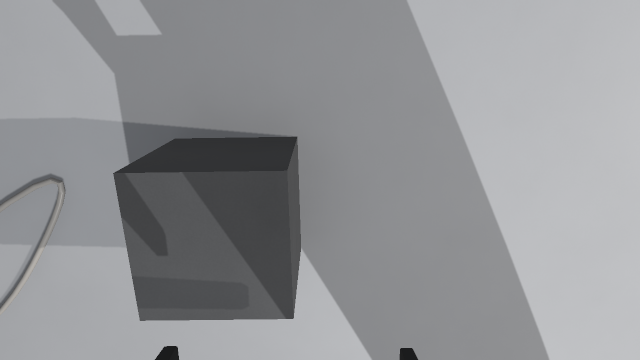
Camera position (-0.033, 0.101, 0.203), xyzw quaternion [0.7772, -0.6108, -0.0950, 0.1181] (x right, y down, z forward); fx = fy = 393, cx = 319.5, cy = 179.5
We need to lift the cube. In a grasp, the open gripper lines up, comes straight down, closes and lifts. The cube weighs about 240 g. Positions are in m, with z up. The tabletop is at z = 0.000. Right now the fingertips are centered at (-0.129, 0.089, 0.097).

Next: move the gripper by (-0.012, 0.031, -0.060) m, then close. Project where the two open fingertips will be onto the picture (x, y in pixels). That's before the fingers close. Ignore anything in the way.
(155, 272) and (306, 273)

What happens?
It's held firmly, and lifts cleanly.

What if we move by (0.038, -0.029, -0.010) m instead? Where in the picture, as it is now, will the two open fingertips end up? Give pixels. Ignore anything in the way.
(292, 261) and (511, 263)

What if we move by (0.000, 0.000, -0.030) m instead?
(204, 304) and (385, 305)

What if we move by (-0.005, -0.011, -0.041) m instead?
(235, 303) and (402, 304)

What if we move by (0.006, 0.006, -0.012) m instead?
(176, 316) and (381, 317)
